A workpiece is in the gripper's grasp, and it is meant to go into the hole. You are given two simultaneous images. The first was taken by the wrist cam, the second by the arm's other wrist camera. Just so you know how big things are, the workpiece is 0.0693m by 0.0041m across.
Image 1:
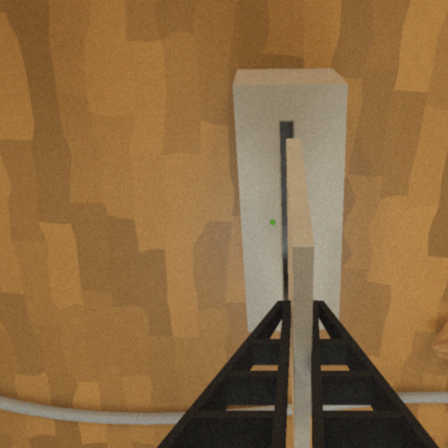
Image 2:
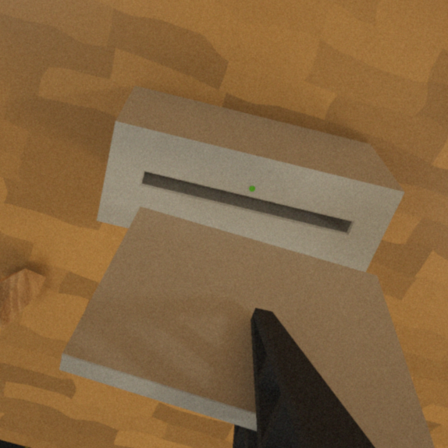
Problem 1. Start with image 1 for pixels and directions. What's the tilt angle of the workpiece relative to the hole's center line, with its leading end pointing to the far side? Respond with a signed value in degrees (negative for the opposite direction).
-6
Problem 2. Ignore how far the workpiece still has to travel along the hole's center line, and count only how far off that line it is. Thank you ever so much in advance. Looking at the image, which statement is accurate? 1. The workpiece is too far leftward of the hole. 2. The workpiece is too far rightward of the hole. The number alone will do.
2
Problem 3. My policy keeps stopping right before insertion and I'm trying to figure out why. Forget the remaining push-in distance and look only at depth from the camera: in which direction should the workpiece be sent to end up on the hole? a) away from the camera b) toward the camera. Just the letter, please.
a
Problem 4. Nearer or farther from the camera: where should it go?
farther
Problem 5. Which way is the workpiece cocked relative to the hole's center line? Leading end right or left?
Right
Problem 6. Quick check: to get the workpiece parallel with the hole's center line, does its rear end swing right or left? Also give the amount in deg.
2° right
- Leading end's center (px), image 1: [294, 244]
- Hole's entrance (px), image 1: [288, 221]
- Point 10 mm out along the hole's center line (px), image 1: [289, 232]
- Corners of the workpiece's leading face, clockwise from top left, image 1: [286, 138], [300, 137], [300, 328], [288, 328]
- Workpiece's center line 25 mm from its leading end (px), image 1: [296, 288]
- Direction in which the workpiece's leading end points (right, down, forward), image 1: [-0.05, -0.58, 0.81]
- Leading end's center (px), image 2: [255, 246]
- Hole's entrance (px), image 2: [247, 203]
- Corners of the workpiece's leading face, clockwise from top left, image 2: [140, 206], [376, 275], [371, 286], [137, 218]
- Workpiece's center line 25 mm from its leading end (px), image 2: [252, 298]
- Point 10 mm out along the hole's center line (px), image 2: [248, 218]
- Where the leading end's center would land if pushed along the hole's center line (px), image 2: [250, 206]
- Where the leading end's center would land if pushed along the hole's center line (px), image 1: [290, 217]
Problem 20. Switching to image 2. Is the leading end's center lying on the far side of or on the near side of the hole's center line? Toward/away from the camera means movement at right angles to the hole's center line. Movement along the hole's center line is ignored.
Far side
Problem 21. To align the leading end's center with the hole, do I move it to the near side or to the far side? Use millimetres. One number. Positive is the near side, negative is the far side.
1
